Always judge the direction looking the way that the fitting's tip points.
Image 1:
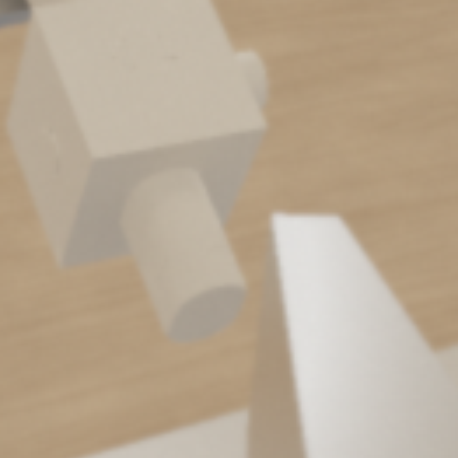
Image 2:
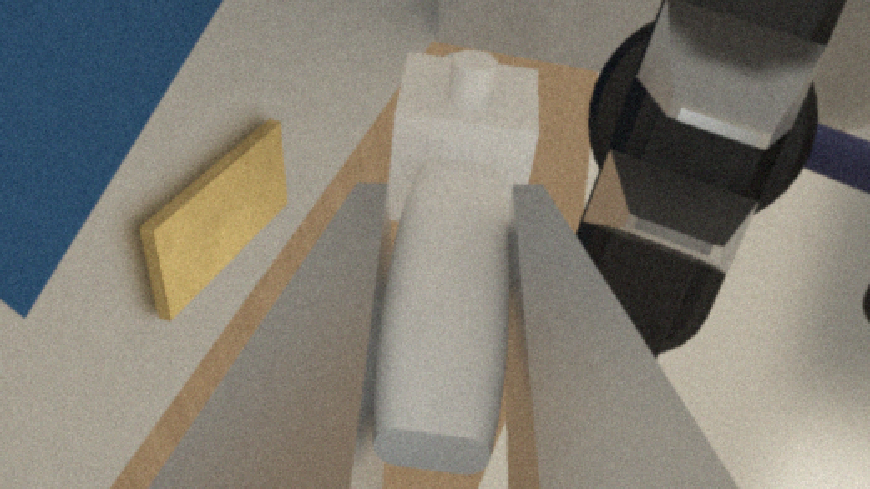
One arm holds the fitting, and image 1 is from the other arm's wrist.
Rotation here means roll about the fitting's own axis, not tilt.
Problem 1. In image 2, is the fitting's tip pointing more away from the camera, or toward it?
away
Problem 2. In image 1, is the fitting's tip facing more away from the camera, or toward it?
toward
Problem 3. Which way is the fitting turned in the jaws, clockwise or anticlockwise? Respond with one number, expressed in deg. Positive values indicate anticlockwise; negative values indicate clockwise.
-6
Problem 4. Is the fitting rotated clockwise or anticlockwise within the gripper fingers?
clockwise
